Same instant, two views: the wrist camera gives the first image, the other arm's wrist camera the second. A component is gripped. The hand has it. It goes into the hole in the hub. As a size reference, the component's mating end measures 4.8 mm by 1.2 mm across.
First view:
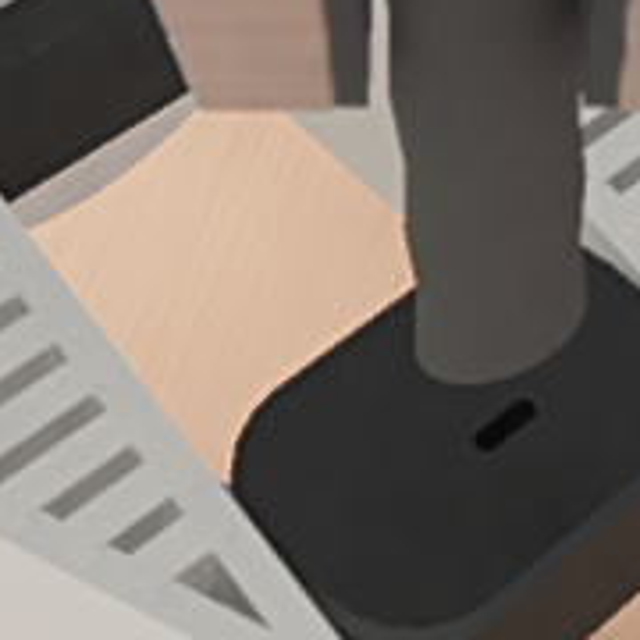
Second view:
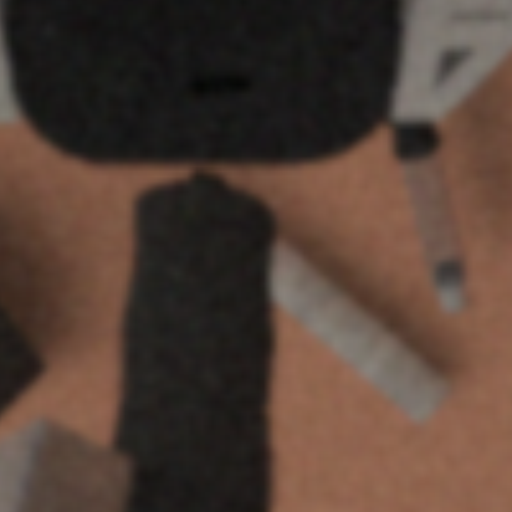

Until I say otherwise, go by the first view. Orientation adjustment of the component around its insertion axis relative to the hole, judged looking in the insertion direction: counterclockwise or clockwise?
counterclockwise
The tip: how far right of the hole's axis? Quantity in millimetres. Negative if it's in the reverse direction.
-0.1
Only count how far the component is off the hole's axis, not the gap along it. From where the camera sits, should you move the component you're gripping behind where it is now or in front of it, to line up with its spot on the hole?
Behind
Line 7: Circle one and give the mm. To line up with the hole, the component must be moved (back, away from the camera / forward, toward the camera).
Back, away from the camera, 1.6 mm
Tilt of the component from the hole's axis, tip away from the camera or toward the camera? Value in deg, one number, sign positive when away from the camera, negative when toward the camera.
+1
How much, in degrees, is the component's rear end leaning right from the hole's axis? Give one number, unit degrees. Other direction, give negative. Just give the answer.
-2
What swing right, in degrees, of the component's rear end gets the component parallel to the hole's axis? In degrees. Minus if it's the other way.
+2
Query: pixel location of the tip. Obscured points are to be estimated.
(504, 363)
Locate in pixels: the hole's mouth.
(506, 422)
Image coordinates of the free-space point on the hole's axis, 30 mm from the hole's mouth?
(507, 155)
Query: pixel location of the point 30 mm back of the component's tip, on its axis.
(489, 77)
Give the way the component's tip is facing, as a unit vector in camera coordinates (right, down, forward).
[0.04, 0.69, 0.72]
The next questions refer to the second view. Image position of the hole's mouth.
(220, 86)
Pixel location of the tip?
(207, 173)
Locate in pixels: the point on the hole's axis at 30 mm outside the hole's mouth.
(223, 344)
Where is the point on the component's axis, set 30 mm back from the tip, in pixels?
(192, 459)
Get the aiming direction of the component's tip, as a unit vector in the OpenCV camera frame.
[0.04, -0.81, 0.59]
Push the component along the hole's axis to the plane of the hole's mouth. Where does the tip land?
(207, 96)
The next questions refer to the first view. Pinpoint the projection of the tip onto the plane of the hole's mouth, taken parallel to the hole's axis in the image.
(504, 443)
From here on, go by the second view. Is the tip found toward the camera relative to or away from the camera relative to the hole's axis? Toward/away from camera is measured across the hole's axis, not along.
away
